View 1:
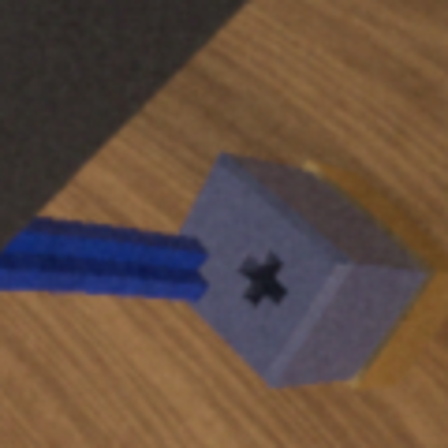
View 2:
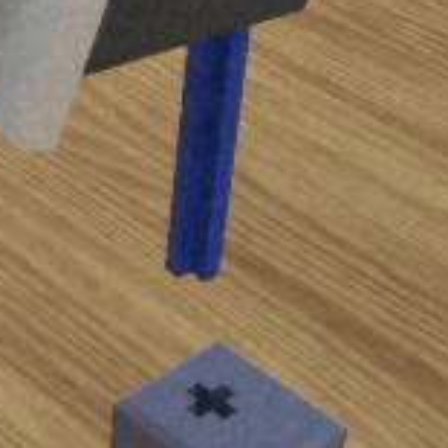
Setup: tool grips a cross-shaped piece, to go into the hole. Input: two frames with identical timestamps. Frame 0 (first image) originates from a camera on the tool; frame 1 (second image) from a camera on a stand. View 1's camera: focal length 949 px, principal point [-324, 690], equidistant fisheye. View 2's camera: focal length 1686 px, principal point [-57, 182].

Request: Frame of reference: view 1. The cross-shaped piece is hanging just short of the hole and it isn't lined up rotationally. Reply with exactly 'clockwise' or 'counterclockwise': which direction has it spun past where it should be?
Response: clockwise
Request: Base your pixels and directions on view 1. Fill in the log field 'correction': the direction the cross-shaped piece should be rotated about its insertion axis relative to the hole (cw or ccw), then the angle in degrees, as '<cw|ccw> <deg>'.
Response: ccw 9
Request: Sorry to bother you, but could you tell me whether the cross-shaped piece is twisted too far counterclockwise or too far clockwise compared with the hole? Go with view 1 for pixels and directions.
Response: Clockwise
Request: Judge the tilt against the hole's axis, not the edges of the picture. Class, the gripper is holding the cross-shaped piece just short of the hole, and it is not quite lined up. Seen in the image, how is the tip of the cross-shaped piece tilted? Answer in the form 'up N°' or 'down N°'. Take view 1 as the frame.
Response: down 3°
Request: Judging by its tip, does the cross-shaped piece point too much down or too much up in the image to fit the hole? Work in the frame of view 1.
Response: down
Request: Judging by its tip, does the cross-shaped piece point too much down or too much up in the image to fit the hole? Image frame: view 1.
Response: down
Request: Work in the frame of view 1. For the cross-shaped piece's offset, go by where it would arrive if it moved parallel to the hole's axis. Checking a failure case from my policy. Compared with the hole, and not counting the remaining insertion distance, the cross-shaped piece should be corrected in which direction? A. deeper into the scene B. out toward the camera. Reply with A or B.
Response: A
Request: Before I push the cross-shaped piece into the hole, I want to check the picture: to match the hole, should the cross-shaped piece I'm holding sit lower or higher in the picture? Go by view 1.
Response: lower
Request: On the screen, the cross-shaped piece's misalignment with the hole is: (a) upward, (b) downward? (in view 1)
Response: (a) upward
